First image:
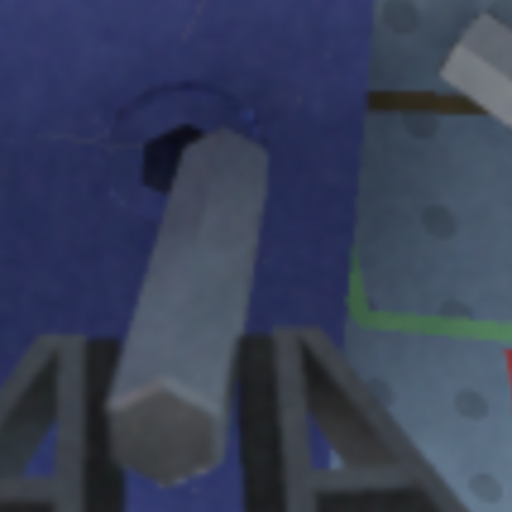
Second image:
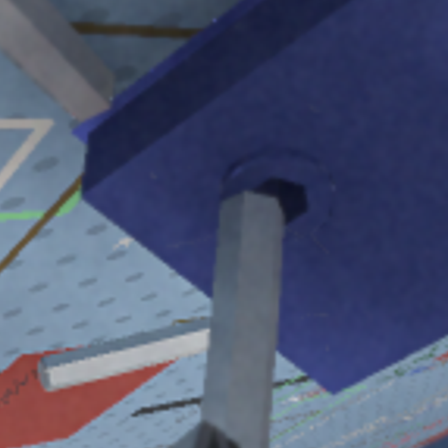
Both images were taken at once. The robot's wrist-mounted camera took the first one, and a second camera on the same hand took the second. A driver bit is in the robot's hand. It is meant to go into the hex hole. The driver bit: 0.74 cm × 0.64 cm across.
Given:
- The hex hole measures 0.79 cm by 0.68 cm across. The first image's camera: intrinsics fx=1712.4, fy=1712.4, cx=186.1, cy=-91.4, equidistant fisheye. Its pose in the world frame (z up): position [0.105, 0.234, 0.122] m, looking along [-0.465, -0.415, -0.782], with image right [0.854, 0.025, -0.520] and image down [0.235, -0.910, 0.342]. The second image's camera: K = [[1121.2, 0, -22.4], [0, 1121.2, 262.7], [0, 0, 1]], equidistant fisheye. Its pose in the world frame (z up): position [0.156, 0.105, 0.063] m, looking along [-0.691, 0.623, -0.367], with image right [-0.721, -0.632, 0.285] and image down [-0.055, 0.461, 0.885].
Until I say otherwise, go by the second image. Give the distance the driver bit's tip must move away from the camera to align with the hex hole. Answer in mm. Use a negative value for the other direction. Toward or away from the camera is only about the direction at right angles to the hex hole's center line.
1.7
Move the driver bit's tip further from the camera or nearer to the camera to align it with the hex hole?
Further
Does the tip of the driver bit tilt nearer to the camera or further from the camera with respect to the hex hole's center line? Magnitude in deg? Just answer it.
Nearer, 14°
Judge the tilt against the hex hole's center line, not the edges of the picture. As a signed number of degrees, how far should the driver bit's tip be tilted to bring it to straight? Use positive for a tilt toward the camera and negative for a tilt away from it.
-14°
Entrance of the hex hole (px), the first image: (184, 164)
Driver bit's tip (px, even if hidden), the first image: (225, 169)
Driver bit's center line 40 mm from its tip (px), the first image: (171, 409)
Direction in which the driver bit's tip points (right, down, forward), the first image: [0.10, -0.21, 0.97]
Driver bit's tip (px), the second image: (252, 206)
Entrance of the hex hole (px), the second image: (277, 202)
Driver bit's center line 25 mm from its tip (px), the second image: (236, 412)
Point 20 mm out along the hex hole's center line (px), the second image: (283, 334)
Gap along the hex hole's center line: 2.5 mm
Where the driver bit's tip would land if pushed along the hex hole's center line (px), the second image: (252, 191)
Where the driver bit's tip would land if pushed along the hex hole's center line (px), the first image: (223, 151)
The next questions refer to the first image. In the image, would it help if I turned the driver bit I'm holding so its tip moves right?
No
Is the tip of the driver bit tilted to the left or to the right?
The tip is tilted to the right.
